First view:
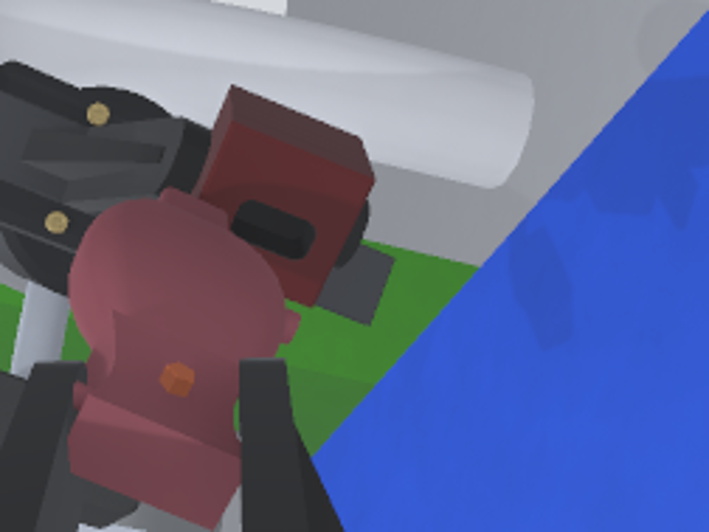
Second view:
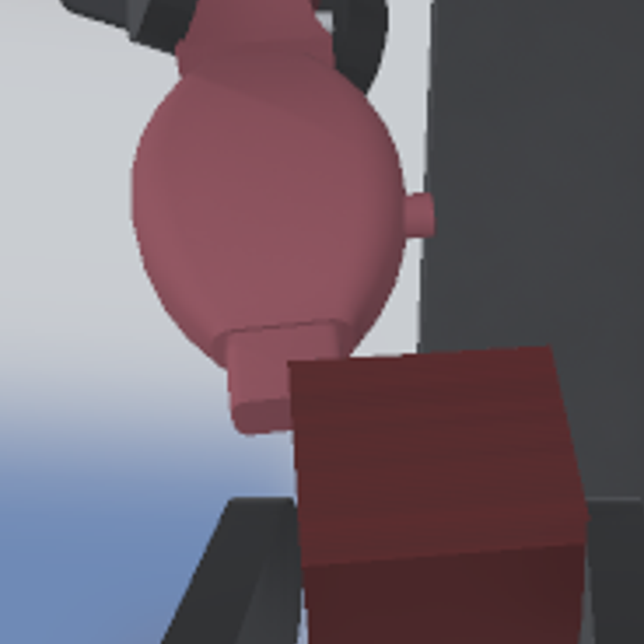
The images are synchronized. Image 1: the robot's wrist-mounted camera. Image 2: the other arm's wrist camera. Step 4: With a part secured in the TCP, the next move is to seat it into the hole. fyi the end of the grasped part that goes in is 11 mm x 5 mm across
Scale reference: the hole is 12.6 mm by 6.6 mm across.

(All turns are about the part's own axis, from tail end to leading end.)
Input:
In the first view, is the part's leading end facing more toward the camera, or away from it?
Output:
away
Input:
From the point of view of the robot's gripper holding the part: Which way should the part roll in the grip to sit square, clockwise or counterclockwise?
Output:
counterclockwise
